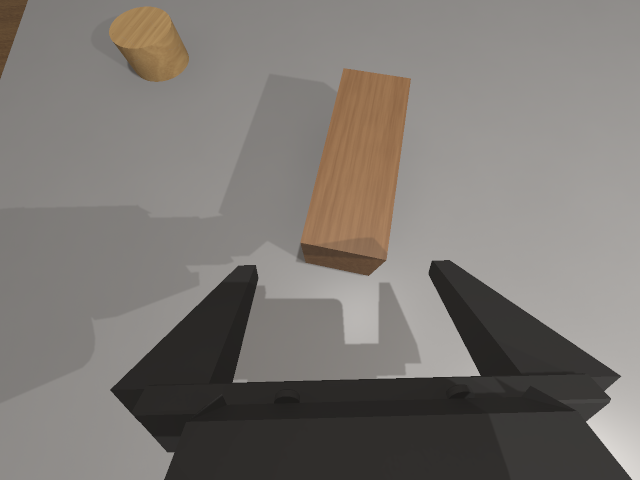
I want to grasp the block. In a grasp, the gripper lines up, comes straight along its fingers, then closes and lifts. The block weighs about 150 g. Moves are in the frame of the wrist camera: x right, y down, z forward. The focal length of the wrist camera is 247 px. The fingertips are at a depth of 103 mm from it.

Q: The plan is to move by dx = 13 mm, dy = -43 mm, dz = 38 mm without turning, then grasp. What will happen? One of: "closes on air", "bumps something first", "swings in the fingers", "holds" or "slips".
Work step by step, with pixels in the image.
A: Open fingertips: (297, 187) and (422, 184)
Their height above the table: 40 mm
Way in: clear.
The fingers overlap it by 15 mm from their tips.
Width at the pads: 47 mm
Once gripped, the pads press on it about 15° from head-on.
Weight: about 150 g
Center of mass: (356, 173)
The pads can hold that.
Answer: holds

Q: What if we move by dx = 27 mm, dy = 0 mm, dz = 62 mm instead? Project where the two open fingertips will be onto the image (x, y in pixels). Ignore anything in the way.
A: (321, 259) and (429, 256)

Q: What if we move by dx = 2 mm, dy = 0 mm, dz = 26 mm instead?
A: (273, 264) and (411, 260)

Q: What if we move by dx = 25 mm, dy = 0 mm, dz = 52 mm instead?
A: (318, 260) and (433, 257)

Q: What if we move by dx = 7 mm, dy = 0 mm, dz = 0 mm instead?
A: (274, 272) and (447, 267)

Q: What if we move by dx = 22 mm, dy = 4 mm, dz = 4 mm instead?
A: (309, 279) and (475, 275)

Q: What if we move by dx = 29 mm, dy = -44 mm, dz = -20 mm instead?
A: (327, 146) and (540, 141)

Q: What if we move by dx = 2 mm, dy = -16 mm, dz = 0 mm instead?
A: (261, 232) and (434, 228)
